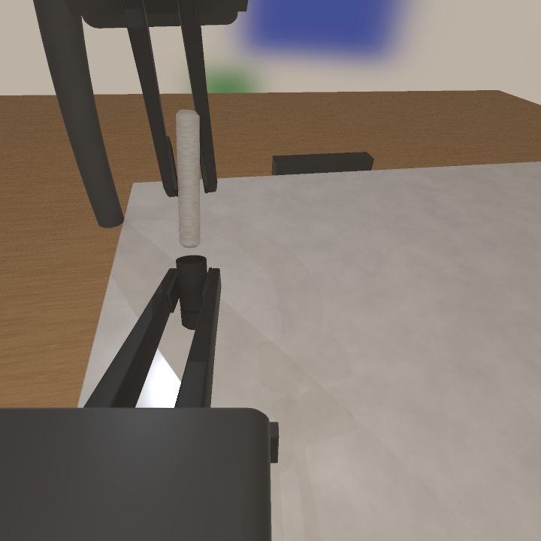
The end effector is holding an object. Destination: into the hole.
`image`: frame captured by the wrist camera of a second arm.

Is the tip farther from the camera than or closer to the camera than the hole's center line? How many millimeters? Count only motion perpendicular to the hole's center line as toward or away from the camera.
Closer, 7 mm
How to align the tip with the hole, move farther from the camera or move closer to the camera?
Farther
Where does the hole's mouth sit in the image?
[191, 259]
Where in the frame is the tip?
[189, 246]
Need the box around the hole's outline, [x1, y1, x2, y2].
[178, 255, 203, 263]
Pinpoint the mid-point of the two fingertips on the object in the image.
[192, 191]
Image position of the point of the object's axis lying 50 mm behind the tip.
[188, 147]
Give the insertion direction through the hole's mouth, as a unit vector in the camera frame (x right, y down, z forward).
[0.00, 0.94, 0.34]
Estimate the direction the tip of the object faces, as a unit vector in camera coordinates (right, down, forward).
[-0.06, 0.94, 0.33]
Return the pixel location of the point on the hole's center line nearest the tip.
[189, 243]
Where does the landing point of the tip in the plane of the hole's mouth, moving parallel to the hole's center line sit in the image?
[191, 263]
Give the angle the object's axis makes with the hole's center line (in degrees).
3.4°
